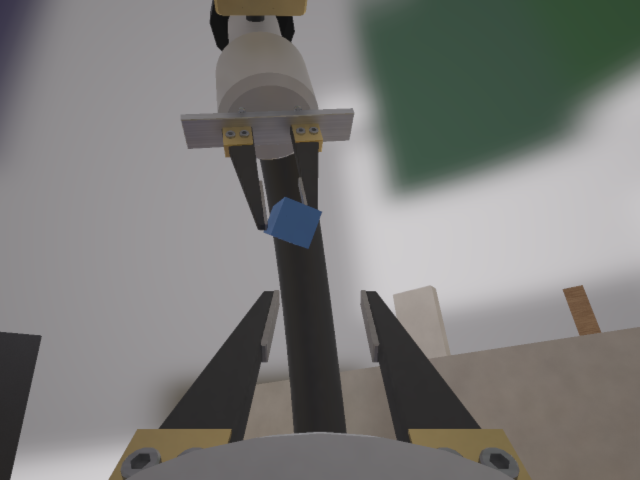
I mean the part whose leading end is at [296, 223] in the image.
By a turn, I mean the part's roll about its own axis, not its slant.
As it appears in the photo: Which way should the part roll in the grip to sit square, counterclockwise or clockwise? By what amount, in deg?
Counterclockwise, 26.3 degrees
